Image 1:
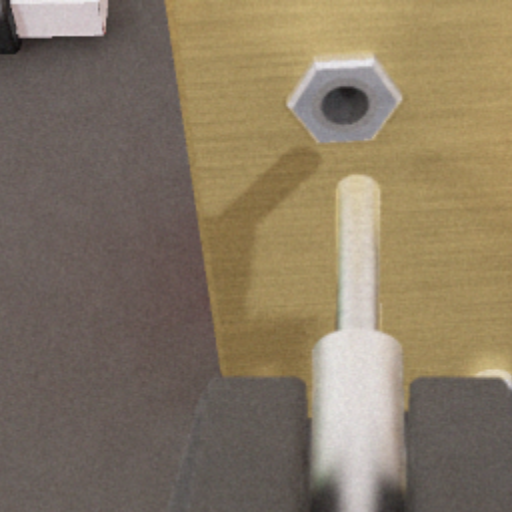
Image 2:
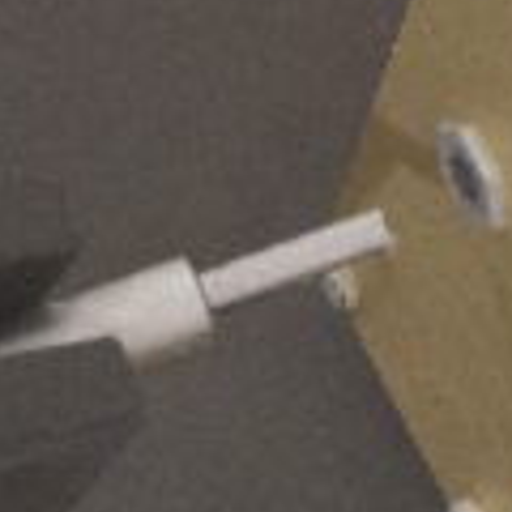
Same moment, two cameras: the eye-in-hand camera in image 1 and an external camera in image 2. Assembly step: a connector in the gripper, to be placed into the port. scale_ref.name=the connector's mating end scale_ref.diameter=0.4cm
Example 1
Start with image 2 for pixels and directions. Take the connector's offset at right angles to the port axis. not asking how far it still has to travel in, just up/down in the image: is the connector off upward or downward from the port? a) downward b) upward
a

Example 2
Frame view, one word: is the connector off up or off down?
down

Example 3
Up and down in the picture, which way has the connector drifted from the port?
Down

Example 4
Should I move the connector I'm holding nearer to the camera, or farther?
I should move it nearer.

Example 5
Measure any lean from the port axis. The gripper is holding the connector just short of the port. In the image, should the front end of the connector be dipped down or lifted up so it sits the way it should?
up

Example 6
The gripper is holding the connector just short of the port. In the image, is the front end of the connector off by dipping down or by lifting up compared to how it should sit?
down

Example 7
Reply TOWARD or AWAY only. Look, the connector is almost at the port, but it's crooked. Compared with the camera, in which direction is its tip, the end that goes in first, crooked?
TOWARD

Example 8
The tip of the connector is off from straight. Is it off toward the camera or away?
toward
